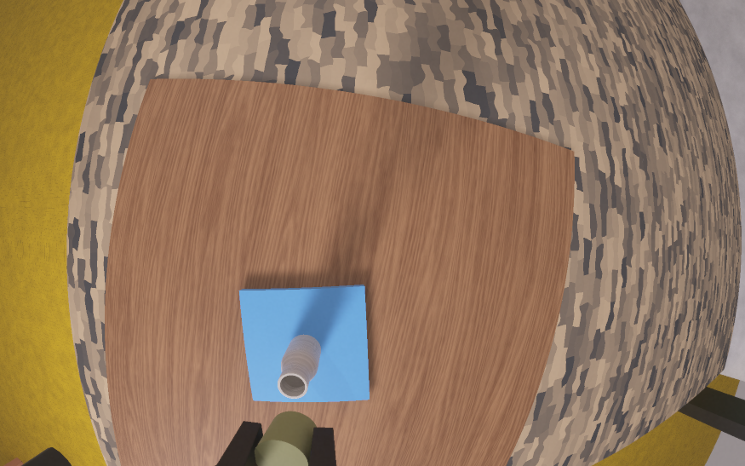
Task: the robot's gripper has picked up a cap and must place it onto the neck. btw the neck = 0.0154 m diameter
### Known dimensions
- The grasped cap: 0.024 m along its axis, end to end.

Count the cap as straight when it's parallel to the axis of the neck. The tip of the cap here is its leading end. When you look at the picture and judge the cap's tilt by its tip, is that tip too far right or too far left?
The tip is too far right.
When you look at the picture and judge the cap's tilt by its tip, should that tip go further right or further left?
The tip should go further left.
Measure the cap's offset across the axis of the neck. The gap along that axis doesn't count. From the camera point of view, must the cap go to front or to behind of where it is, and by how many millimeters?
To front, 7.9 mm
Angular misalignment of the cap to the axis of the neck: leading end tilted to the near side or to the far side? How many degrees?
1.3° to the far side
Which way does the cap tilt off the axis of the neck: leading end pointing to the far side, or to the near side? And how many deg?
1.3° to the far side
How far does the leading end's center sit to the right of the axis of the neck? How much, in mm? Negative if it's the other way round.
6.7
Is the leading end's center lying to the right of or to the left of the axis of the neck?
right
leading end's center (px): (294, 430)
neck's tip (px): (292, 386)
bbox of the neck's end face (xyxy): [277, 372, 307, 398]
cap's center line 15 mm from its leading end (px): (286, 448)
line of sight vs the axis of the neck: 29.3°
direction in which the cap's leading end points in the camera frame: [0.09, 0.12, 0.99]
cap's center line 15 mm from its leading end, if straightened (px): (289, 450)
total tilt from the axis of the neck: 5.6°
